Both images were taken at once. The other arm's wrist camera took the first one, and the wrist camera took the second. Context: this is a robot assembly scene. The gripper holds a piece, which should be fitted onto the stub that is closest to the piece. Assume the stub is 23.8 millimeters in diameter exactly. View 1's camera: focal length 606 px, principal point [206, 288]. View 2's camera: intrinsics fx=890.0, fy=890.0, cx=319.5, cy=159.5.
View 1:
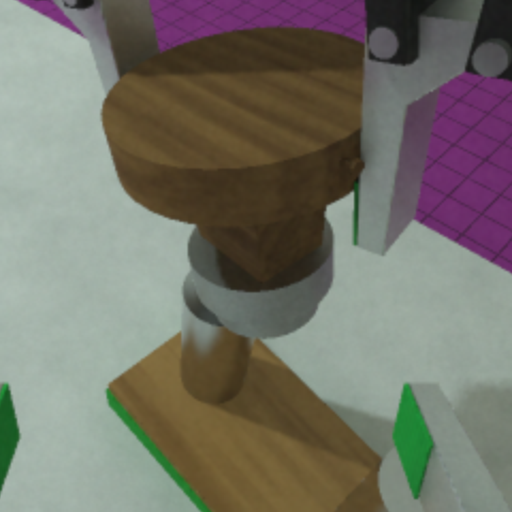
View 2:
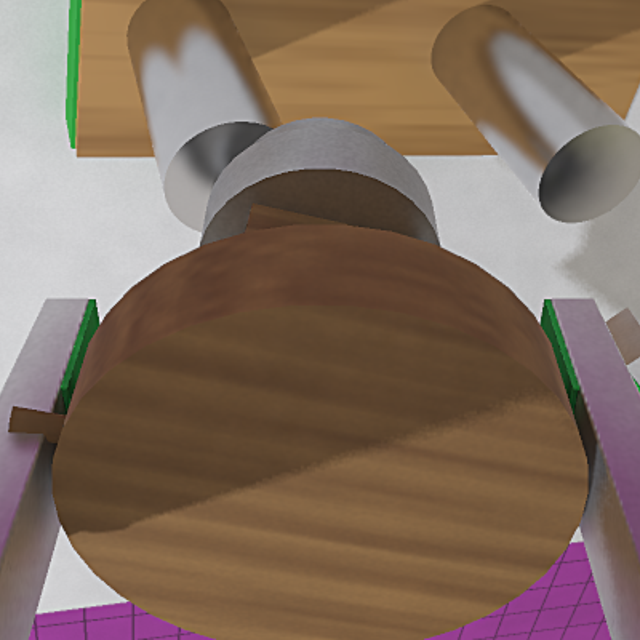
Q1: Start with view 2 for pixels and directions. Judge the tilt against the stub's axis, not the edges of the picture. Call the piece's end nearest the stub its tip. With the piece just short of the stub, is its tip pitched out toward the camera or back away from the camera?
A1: Back away from the camera
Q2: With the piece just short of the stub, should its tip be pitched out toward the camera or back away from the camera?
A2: Out toward the camera
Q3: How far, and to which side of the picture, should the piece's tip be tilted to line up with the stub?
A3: 15° to the left
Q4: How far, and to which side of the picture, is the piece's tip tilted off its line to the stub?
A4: 15° to the right
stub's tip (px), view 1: [223, 290]
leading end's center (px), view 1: [265, 298]
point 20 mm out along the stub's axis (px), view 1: [229, 249]
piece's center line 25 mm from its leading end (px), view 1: [257, 227]
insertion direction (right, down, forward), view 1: [-0.05, 0.55, 0.84]
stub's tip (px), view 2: [233, 180]
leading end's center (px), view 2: [319, 191]
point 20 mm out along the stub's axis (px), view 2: [260, 254]
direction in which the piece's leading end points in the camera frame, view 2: [0.00, -0.53, 0.85]
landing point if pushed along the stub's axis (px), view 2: [306, 164]
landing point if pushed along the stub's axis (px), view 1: [262, 314]
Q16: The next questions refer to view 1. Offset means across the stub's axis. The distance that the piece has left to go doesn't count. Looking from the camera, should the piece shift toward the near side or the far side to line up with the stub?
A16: Far side
